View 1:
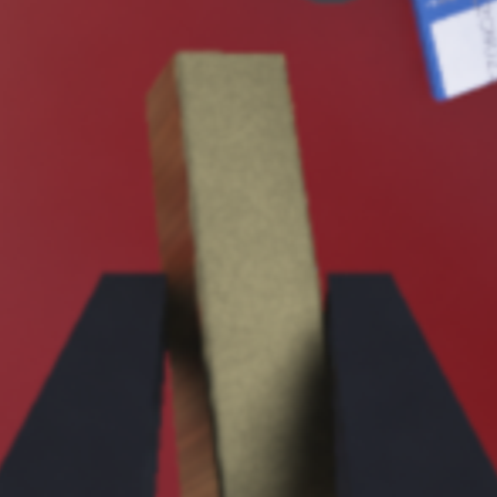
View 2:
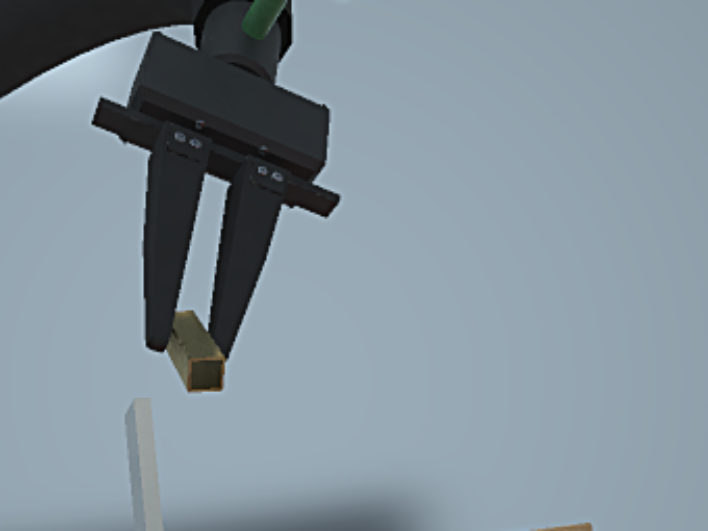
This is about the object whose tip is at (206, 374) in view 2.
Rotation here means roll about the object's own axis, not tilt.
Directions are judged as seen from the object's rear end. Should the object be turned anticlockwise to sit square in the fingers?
yes
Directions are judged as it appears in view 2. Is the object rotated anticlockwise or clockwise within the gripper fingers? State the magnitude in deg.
18° anticlockwise
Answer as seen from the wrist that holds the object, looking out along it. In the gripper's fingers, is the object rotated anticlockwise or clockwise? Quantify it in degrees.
18° clockwise
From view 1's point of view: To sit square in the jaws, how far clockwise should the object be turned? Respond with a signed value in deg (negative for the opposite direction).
-18
